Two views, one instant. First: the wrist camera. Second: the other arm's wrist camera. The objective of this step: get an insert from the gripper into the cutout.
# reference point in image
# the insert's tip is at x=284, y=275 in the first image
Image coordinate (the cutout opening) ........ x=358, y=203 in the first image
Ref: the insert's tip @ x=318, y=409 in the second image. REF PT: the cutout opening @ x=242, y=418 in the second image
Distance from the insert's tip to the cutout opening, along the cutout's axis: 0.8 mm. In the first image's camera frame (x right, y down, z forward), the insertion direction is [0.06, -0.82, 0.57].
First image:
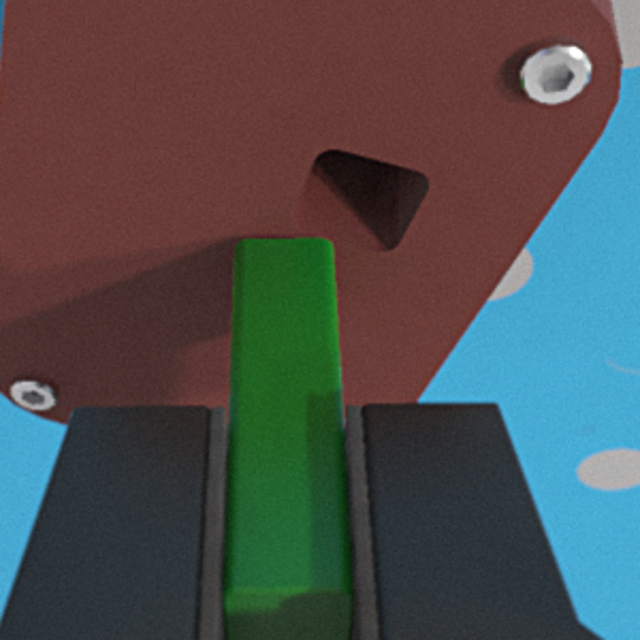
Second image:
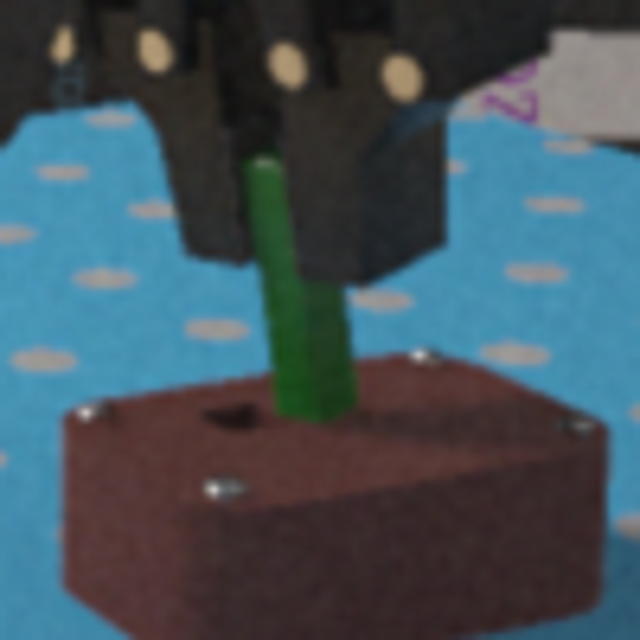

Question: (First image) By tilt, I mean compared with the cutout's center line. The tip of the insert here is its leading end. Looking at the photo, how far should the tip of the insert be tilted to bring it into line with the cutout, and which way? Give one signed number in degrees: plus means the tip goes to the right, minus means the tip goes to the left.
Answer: 4°
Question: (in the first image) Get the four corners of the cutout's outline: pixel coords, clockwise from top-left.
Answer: x=320, y=144, x=436, y=176, x=392, y=256, x=285, y=228
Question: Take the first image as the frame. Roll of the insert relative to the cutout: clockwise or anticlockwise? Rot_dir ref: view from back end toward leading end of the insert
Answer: anticlockwise
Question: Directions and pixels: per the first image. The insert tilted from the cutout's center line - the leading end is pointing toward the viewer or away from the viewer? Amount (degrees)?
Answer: away, 8°
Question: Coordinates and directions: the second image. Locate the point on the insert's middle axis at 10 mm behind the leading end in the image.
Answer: x=308, y=328
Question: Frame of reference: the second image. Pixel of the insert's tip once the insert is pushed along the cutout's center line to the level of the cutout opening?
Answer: x=318, y=416
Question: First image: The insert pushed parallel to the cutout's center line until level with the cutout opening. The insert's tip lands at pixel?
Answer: x=284, y=267
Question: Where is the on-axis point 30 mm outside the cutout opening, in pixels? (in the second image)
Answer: x=248, y=165
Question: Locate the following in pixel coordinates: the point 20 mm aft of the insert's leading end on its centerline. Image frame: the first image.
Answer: x=286, y=476
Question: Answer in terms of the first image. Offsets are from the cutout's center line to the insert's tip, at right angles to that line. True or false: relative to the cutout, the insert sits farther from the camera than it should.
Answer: True
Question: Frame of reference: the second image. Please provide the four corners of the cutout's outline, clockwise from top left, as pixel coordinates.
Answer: x=191, y=412, x=253, y=402, x=294, y=423, x=231, y=434
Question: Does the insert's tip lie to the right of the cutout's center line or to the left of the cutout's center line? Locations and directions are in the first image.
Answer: left
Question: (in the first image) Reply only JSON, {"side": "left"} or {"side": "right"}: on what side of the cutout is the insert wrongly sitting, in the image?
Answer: {"side": "left"}
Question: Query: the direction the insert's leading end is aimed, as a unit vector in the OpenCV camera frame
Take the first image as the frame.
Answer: [-0.01, -0.74, 0.68]
